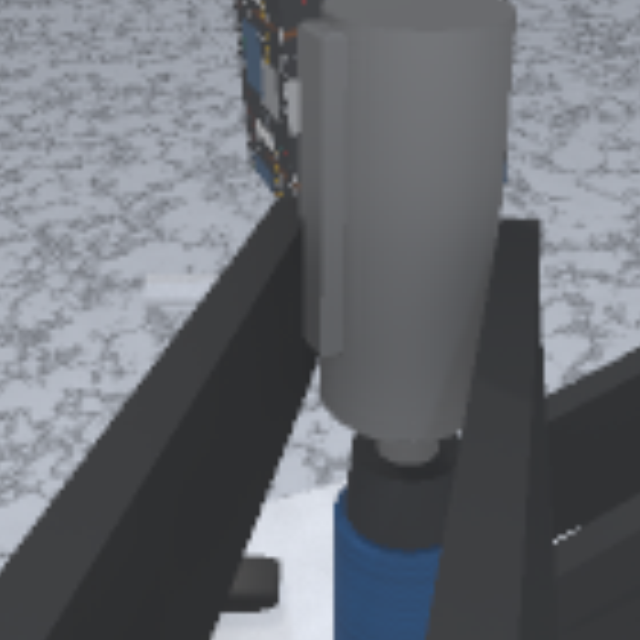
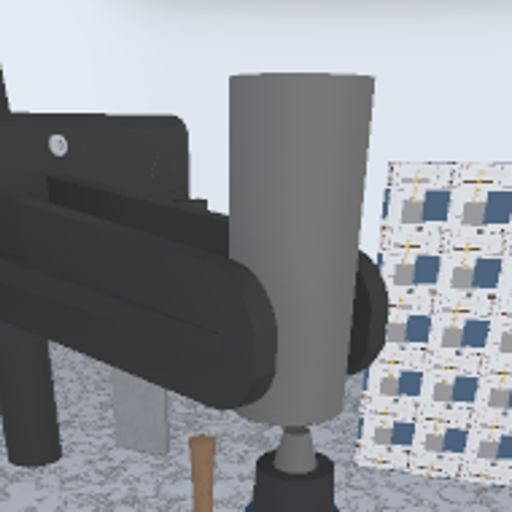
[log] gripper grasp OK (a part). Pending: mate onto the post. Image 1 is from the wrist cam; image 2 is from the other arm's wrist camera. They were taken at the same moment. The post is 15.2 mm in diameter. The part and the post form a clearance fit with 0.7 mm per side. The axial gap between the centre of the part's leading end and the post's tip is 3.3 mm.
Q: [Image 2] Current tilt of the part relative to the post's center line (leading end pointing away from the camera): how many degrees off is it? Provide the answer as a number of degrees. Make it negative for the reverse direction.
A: 0.9
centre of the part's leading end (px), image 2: (286, 405)
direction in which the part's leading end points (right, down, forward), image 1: [-0.01, 0.92, 0.39]
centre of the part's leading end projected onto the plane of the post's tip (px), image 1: (401, 417)
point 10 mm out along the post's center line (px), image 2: (300, 372)
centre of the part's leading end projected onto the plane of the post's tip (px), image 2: (285, 423)
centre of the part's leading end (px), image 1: (402, 393)
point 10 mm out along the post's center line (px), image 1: (411, 330)
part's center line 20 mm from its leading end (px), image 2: (292, 282)
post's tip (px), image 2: (297, 429)
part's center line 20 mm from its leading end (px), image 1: (409, 238)

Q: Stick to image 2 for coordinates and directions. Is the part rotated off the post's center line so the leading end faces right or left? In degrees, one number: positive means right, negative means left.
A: -0.3
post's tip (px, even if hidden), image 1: (408, 401)

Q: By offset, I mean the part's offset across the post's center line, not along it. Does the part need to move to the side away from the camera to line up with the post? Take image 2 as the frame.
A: No
